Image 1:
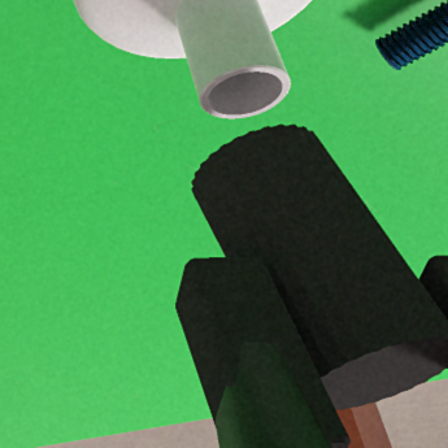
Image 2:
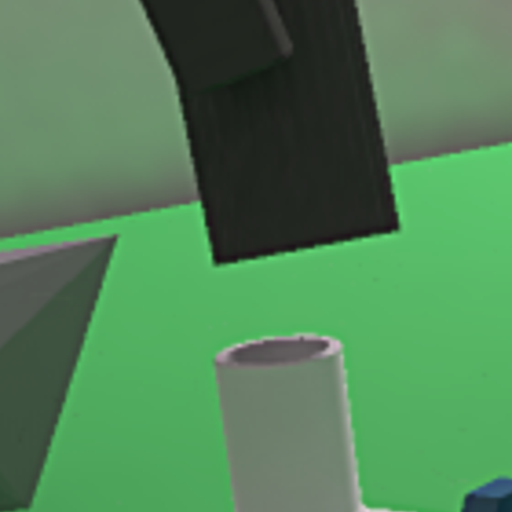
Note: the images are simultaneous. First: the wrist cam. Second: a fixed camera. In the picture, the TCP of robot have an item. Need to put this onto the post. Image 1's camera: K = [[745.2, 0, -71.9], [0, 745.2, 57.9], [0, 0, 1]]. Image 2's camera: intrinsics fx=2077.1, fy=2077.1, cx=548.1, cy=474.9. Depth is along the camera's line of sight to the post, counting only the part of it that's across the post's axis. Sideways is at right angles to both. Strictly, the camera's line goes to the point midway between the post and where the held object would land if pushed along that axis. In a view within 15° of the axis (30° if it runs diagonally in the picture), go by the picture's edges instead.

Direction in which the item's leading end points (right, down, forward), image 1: [-0.17, -0.68, 0.71]

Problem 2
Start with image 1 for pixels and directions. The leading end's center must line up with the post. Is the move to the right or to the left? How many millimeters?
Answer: Right, 2.1 mm

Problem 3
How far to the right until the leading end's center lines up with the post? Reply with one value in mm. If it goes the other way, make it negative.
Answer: 2.1

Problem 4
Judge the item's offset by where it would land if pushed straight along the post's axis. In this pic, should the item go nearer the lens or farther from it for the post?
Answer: Nearer

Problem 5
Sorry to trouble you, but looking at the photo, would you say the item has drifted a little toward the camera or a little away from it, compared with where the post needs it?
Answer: away
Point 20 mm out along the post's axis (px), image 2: [252, 161]
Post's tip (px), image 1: [244, 94]
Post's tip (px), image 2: [277, 350]
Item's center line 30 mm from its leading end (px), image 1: [371, 361]

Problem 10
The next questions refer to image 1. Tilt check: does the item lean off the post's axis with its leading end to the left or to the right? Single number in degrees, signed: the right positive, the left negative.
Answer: -11
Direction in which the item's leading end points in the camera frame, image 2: [0.19, 0.97, 0.13]
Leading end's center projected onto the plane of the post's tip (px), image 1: [235, 111]
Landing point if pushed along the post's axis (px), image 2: [320, 346]
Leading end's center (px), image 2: [308, 248]
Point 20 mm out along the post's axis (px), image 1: [285, 209]
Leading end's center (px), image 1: [254, 167]
